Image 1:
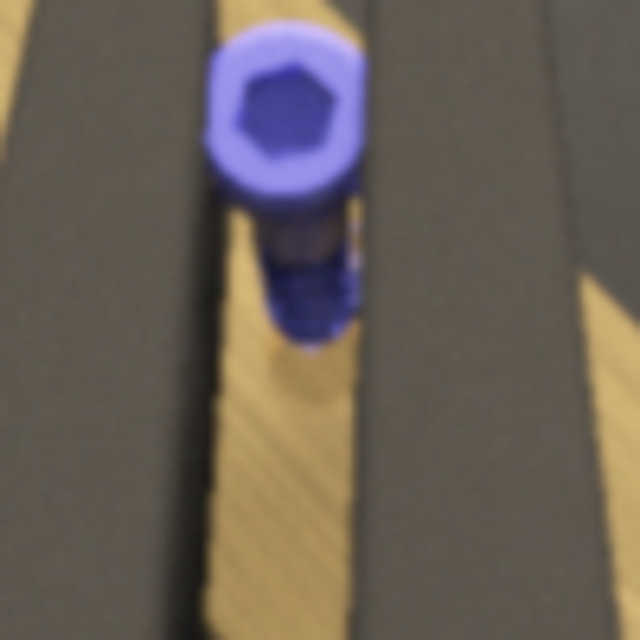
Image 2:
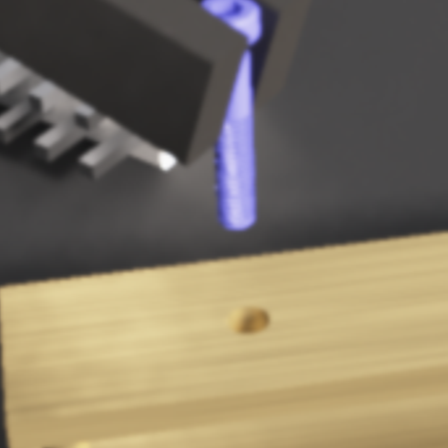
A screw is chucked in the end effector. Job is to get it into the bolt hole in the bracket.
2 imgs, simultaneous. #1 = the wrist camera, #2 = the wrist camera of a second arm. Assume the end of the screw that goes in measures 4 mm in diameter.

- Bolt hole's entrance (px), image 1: [316, 354]
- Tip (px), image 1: [311, 301]
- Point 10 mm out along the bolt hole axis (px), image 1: [308, 305]
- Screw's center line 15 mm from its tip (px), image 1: [298, 202]
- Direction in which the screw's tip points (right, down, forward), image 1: [-0.01, 0.47, 0.89]
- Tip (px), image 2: [236, 217]
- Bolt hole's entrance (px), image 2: [248, 320]
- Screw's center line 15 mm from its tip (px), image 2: [231, 100]
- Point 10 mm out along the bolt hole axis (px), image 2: [244, 247]
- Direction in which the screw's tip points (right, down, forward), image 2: [-0.01, 0.84, 0.55]
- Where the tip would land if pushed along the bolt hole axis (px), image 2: [241, 319]
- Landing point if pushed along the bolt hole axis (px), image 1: [321, 369]
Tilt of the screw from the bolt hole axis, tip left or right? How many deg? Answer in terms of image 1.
0°
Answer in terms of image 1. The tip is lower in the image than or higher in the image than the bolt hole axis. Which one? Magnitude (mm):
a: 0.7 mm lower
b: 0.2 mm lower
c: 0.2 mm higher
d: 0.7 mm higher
a
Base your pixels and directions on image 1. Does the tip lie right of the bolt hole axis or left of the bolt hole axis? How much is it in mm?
0.3 mm right
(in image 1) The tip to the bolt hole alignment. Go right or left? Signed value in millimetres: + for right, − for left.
-0.3
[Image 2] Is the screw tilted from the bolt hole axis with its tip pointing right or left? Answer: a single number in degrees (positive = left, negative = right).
0
